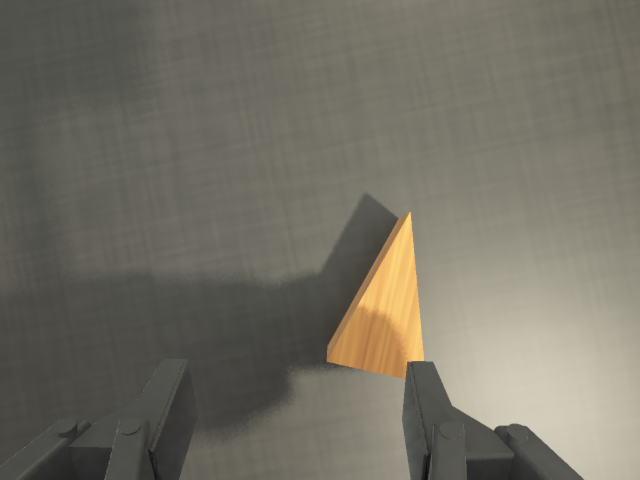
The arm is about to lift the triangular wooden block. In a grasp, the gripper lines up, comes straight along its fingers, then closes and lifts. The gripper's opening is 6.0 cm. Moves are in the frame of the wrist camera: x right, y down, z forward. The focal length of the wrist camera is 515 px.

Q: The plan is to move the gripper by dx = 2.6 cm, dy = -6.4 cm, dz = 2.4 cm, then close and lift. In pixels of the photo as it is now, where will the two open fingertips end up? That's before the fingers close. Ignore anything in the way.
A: [289, 174] and [471, 174]

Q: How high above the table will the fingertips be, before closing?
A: 4.0 cm

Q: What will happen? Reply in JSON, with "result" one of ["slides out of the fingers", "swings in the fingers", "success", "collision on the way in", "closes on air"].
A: {"result": "closes on air"}

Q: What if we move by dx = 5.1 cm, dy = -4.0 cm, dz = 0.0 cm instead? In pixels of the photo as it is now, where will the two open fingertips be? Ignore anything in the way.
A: [370, 248] and [583, 248]

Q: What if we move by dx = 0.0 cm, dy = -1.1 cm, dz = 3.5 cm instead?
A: [217, 329] and [387, 330]

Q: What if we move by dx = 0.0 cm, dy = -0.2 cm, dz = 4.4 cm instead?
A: [222, 348] and [384, 349]
